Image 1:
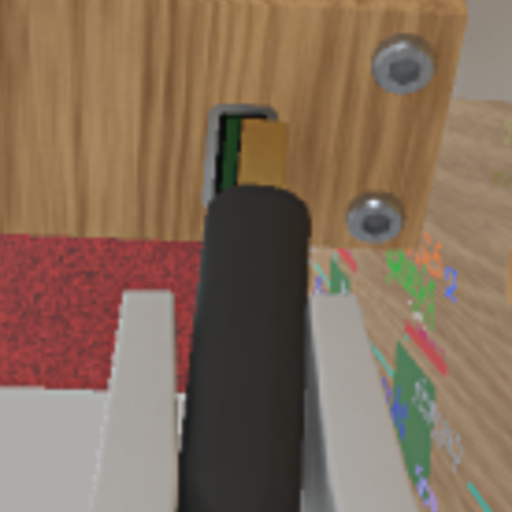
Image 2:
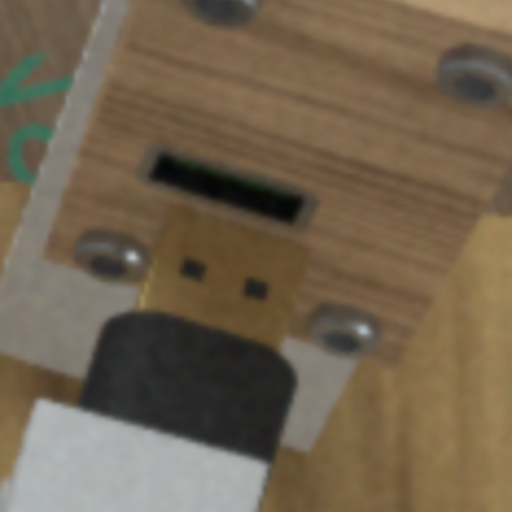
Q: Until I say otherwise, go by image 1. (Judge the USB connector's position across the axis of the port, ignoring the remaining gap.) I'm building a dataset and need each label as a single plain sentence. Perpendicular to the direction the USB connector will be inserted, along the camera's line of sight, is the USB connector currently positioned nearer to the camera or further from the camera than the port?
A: It is positioned nearer to the camera.
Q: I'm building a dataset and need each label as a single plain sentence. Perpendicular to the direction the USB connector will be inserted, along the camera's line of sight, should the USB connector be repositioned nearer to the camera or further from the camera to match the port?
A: It should be repositioned further from the camera.
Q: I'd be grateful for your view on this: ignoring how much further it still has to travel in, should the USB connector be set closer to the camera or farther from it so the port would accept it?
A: farther
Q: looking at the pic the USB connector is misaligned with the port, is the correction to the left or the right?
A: to the left
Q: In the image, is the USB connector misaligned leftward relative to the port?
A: No
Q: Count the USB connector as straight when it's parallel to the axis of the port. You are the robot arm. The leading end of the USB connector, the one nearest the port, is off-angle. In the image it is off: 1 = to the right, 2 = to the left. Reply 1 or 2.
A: 1
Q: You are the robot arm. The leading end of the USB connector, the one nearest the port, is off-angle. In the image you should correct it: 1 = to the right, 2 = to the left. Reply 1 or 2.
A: 2
